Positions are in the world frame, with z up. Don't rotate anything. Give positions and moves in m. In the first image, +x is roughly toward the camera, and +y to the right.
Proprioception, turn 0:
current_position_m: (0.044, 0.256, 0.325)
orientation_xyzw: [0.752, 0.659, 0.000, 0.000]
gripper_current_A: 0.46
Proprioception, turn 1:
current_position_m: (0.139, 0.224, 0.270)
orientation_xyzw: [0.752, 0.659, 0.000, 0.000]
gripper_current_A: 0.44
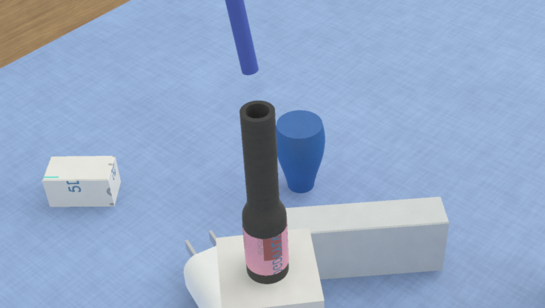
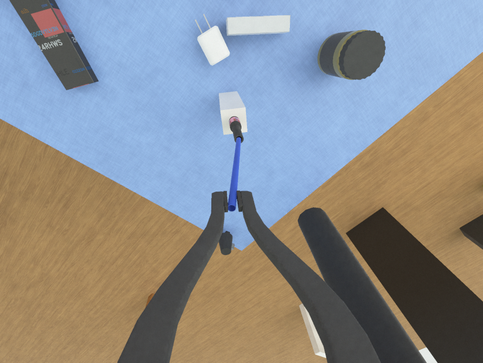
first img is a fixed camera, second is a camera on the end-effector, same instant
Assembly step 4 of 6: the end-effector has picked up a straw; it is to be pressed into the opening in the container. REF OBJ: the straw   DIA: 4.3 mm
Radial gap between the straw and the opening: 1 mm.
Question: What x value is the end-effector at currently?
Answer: 0.139

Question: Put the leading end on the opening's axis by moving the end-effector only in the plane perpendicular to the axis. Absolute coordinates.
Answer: (0.143, 0.225, 0.270)

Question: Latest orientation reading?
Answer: [0.752, 0.659, 0.000, 0.000]
